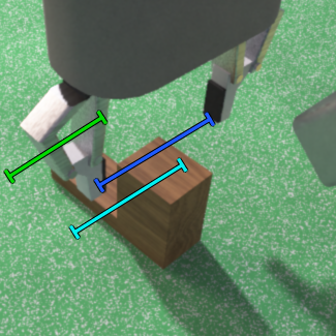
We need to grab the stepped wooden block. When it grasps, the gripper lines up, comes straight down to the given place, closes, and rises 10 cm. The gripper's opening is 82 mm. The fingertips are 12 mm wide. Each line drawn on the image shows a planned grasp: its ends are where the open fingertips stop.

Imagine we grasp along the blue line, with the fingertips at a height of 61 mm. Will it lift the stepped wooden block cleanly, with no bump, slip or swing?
No.
